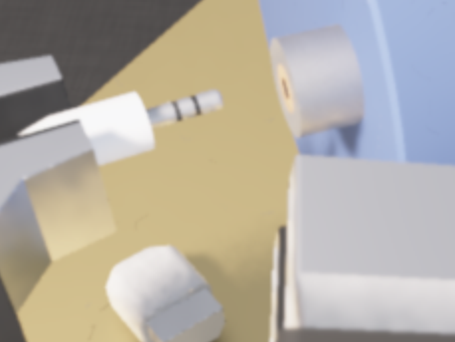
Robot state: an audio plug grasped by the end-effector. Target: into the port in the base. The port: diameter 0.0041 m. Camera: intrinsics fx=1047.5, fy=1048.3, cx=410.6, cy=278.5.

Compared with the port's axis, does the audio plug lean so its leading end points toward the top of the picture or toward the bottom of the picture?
up
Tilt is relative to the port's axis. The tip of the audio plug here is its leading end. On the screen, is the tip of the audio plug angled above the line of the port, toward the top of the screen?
Yes
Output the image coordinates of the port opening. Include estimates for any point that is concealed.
(285, 88)
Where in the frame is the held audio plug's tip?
(220, 98)
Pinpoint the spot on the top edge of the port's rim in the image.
(282, 77)
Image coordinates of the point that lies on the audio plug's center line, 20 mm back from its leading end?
(109, 130)
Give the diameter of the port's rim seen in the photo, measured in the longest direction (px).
23 px
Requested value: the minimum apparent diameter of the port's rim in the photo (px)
4 px
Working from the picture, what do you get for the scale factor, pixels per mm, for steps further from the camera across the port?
1.0
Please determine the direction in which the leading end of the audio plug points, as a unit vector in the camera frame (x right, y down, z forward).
[0.89, -0.33, 0.31]
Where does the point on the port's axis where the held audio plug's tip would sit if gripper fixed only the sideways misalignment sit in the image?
(222, 103)
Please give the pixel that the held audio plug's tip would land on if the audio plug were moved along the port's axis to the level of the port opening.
(283, 83)
